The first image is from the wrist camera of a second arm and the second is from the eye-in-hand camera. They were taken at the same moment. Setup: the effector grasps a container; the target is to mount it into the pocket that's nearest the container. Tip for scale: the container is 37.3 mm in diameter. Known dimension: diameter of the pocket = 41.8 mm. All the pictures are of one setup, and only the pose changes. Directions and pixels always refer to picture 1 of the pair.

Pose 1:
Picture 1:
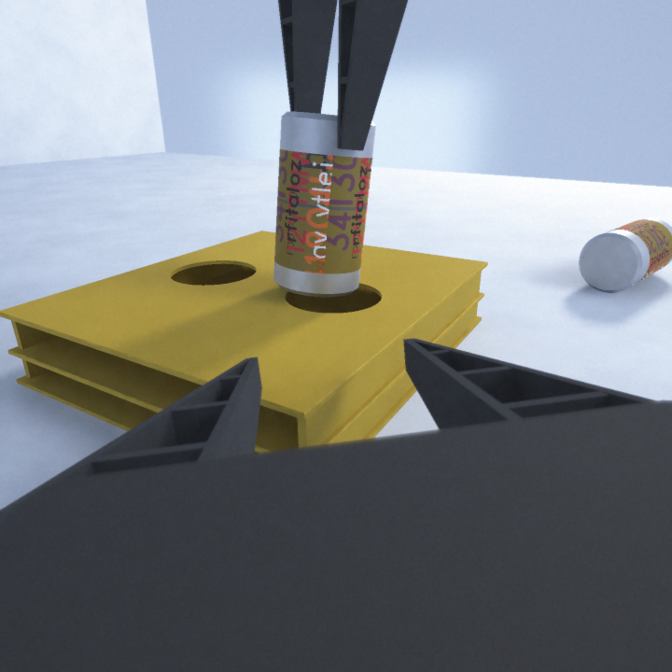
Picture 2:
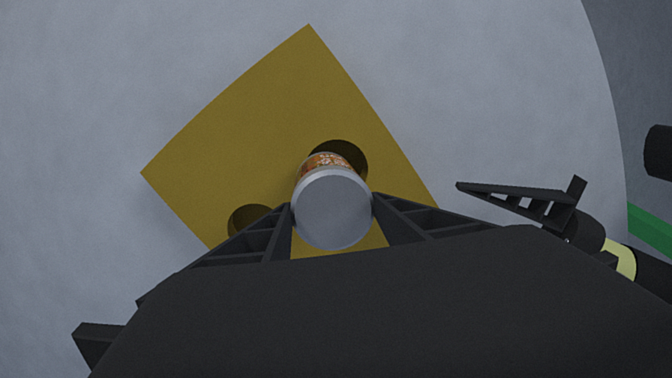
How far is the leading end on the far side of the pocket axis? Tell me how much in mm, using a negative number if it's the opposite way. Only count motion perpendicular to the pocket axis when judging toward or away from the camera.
+5.4
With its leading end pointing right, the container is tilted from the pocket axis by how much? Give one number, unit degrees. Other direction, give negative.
-6
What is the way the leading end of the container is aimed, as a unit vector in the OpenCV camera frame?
[-0.09, 0.93, 0.36]

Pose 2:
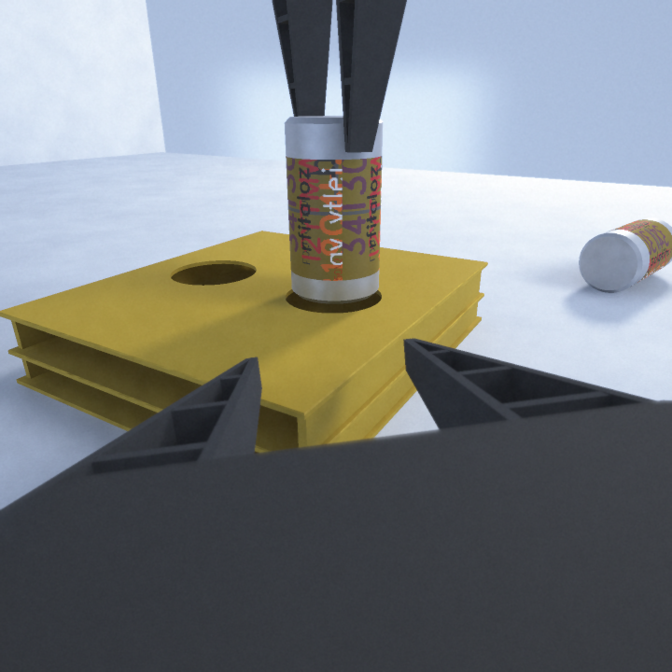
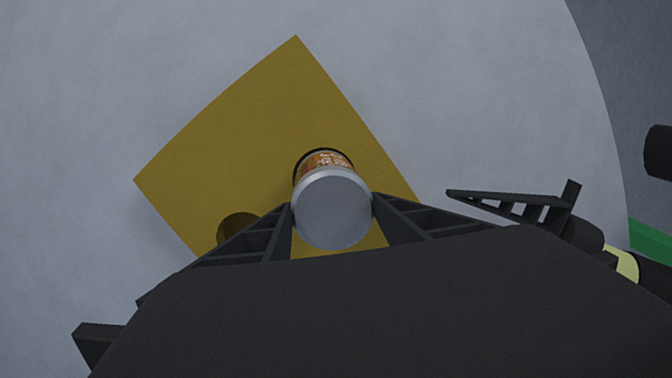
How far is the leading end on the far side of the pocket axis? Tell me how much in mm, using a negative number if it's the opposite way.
-0.1
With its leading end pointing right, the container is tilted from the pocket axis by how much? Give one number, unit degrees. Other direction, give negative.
0
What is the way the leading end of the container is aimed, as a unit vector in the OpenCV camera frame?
[0.01, 0.92, 0.40]

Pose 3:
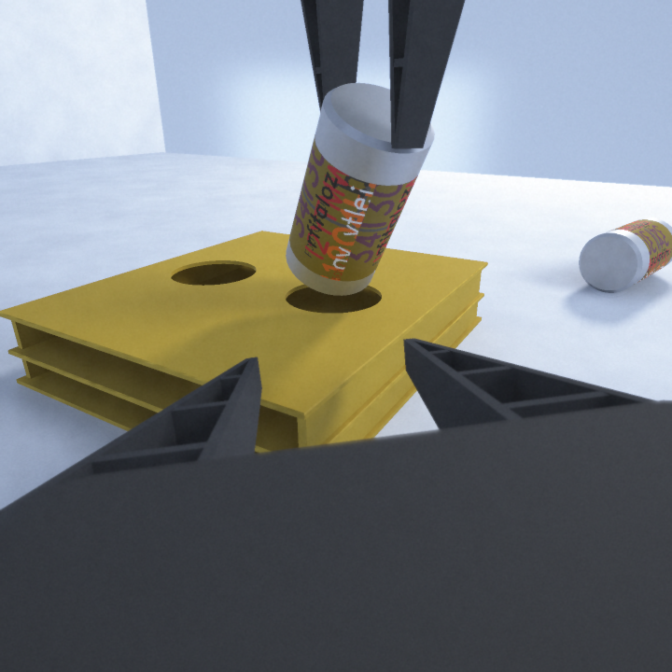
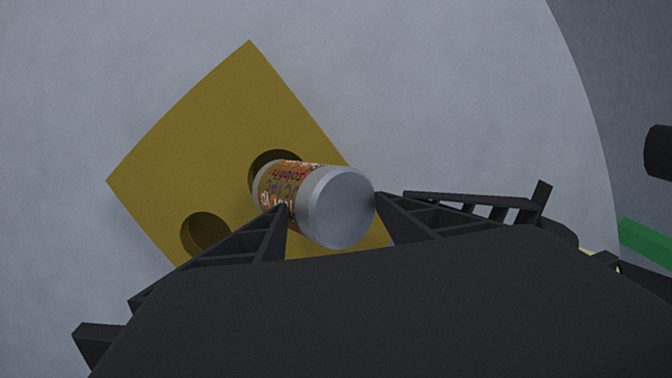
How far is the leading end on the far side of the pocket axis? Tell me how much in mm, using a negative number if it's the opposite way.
-2.7
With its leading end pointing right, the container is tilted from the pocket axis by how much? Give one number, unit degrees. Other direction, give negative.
-15
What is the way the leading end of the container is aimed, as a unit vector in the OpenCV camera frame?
[-0.26, 0.60, 0.76]
